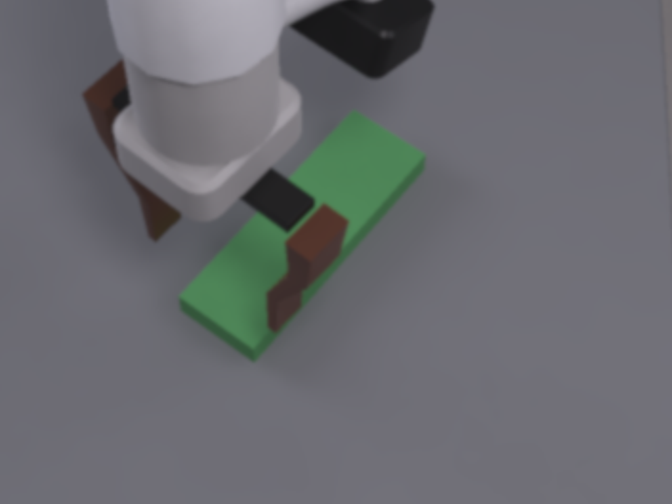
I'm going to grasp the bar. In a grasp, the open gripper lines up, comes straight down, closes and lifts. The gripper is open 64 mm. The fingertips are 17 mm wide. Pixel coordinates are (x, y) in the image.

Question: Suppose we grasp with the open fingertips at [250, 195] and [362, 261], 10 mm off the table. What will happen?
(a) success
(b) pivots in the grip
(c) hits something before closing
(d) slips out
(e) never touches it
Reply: a
